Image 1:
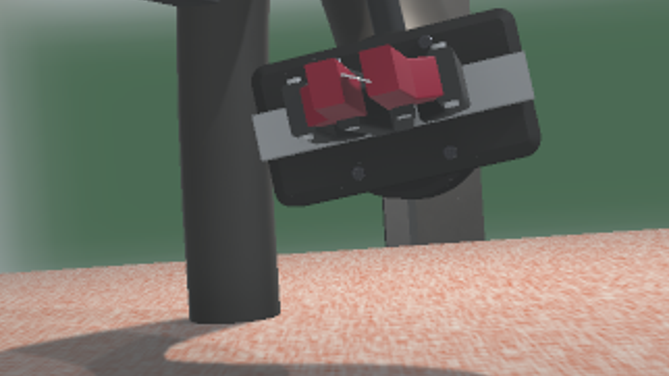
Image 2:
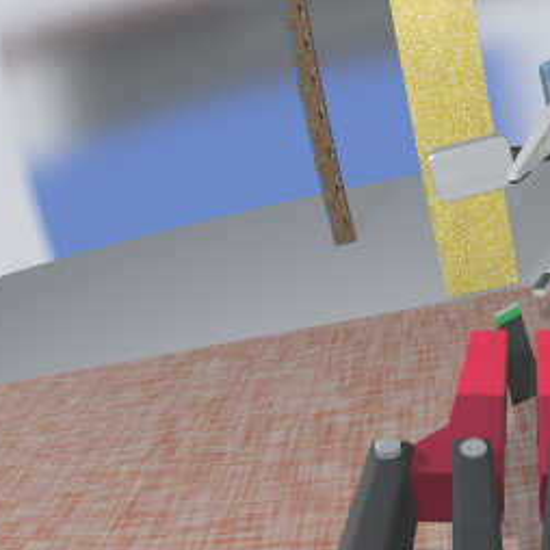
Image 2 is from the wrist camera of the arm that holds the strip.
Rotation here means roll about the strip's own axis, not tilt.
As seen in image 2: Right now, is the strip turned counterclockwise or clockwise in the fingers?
Counterclockwise
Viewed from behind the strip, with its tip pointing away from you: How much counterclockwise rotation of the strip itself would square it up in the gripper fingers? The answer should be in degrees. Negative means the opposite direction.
-28
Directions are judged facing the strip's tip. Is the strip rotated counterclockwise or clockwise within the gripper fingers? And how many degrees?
28° clockwise
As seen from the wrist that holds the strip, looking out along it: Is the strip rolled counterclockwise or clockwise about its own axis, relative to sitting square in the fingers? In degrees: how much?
28° counterclockwise
